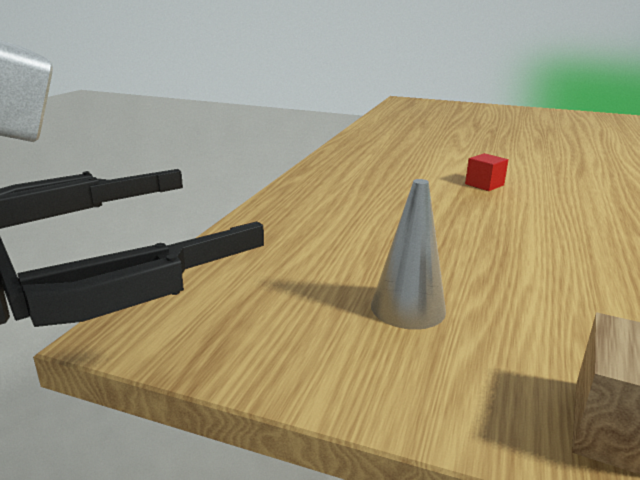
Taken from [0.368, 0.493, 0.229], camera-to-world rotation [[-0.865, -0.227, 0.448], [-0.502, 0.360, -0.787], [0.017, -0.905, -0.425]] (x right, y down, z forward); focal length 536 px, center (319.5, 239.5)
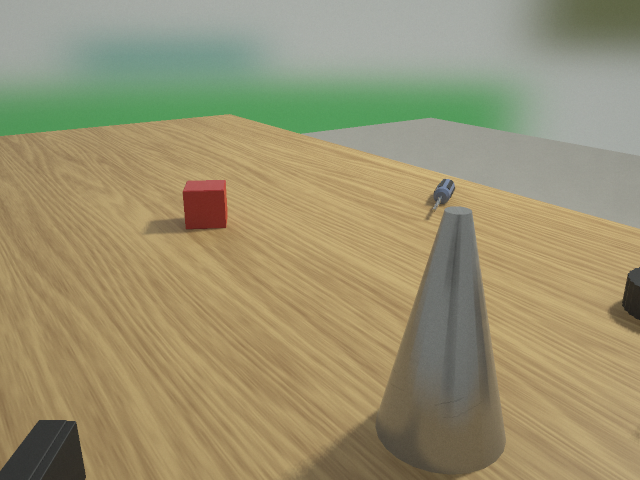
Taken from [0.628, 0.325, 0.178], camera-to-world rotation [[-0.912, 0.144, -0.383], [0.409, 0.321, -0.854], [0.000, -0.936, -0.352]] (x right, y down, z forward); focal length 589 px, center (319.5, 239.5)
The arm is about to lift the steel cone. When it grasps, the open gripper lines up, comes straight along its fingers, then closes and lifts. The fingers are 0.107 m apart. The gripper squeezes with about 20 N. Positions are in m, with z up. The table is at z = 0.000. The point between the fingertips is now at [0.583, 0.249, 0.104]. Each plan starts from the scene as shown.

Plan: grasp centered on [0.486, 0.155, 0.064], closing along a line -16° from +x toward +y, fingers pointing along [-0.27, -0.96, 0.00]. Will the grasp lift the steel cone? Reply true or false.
false

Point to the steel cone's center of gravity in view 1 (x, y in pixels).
[411, 272]

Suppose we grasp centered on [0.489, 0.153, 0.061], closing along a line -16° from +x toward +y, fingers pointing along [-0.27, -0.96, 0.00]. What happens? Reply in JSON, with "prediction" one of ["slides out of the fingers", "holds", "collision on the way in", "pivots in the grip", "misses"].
{"prediction": "slides out of the fingers"}
